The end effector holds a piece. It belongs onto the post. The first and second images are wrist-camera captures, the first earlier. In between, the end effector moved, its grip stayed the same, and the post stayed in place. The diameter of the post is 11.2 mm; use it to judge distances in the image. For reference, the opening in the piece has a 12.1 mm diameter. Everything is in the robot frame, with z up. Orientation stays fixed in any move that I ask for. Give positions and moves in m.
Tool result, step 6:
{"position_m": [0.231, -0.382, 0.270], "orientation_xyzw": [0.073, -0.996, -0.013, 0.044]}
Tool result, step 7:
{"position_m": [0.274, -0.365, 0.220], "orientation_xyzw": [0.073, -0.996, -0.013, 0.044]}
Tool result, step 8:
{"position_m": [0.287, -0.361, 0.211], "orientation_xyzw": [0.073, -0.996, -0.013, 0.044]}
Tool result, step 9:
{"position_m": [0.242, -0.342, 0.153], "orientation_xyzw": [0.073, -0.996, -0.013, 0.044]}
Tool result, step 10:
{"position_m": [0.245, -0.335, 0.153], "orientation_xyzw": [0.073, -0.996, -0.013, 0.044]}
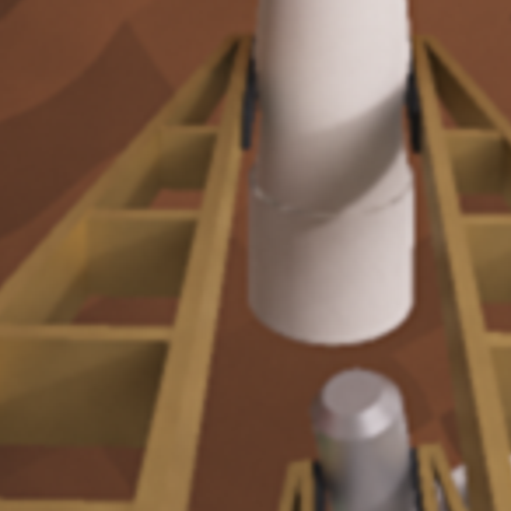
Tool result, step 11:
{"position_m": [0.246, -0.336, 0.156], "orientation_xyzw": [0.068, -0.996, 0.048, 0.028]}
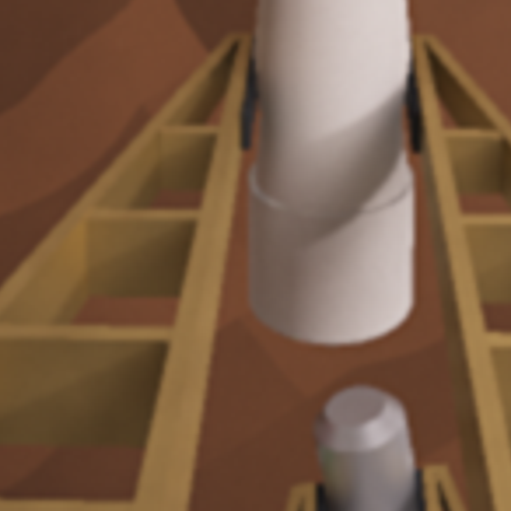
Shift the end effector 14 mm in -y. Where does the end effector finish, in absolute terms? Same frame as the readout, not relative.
[0.246, -0.350, 0.156]
